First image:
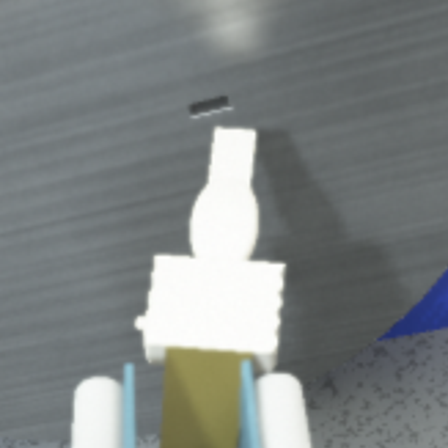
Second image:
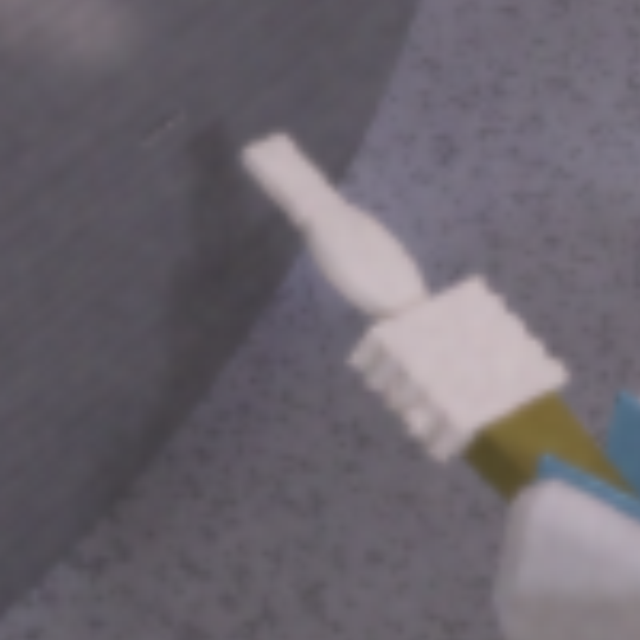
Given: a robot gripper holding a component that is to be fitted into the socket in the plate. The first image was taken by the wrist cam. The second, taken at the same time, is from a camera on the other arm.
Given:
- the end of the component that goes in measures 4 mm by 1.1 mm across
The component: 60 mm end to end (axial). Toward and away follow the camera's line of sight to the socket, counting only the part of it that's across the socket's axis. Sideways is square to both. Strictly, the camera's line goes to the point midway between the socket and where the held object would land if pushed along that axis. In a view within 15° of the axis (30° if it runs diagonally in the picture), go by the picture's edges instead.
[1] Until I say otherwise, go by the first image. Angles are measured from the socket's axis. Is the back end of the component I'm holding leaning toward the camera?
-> No.

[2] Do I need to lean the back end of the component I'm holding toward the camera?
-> Yes.

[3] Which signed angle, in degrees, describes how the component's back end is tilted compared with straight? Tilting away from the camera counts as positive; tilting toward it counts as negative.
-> +11°

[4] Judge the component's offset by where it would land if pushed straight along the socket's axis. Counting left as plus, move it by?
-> 3 mm

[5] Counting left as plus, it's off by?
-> -3 mm

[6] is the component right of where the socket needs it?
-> yes

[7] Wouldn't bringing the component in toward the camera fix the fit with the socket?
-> No

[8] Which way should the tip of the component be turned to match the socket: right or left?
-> Left

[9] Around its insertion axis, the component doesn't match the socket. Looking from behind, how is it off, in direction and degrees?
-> Clockwise by 17°

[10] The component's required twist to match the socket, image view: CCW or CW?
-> CCW

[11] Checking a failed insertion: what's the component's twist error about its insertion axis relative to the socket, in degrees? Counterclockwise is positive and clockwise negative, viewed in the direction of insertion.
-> -17°
